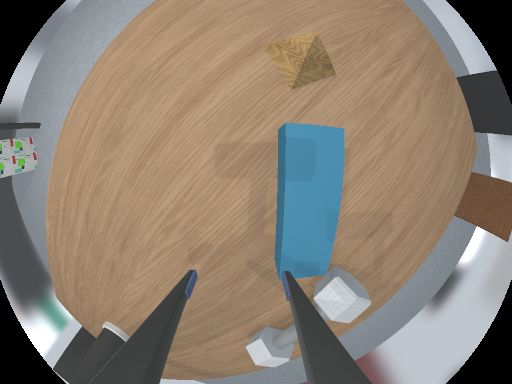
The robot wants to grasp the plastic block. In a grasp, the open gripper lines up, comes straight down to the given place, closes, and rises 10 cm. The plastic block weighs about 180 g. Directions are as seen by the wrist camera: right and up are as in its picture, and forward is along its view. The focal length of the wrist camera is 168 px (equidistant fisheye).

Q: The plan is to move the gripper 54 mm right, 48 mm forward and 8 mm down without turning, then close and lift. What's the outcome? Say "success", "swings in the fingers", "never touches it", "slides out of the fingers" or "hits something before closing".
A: success

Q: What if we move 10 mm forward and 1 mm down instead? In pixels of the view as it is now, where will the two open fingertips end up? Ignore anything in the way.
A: (201, 269) and (280, 269)

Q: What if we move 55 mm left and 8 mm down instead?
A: (141, 271) and (208, 281)

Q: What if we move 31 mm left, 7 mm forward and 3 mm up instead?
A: (165, 261) and (240, 267)

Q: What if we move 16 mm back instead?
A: (189, 283) and (285, 285)

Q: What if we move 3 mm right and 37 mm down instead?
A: (206, 311) and (283, 311)

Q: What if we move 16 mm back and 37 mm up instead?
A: (184, 230) and (288, 230)
